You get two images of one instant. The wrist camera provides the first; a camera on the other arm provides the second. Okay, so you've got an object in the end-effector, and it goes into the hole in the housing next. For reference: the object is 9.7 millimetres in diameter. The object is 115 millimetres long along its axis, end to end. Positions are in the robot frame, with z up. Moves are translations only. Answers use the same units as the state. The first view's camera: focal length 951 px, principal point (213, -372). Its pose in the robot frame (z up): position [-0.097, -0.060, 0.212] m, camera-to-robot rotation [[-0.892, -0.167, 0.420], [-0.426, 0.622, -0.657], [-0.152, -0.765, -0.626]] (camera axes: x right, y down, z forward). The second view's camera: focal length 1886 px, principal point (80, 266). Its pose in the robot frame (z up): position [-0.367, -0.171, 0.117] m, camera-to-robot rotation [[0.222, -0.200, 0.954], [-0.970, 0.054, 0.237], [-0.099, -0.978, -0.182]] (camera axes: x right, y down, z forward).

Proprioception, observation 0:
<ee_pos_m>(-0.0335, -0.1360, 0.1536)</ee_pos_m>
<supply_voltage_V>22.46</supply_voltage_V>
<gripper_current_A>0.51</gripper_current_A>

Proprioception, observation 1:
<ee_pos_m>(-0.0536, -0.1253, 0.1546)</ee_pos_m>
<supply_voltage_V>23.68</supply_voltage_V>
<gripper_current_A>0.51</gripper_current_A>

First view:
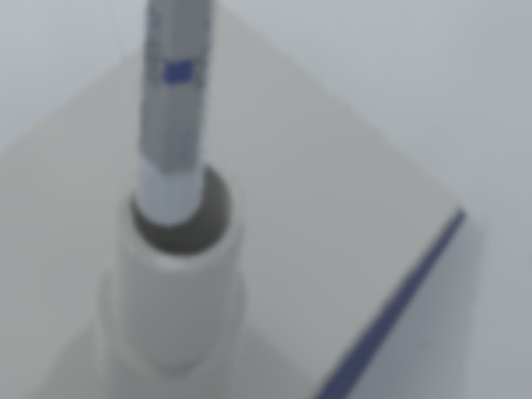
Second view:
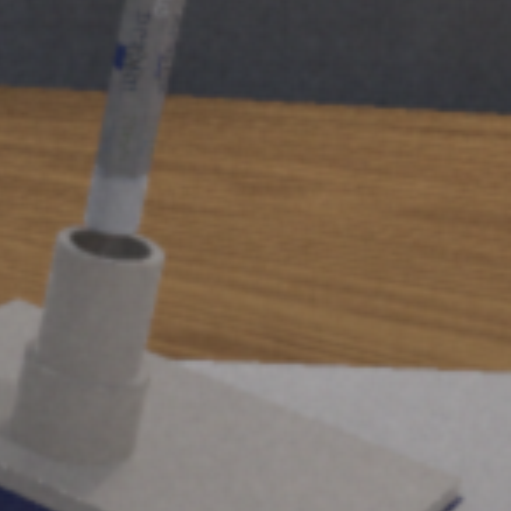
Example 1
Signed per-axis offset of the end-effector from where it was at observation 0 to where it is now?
(-0.0201, 0.0107, 0.0010)

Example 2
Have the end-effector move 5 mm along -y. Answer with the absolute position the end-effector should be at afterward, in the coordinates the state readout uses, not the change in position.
(-0.0536, -0.1303, 0.1546)
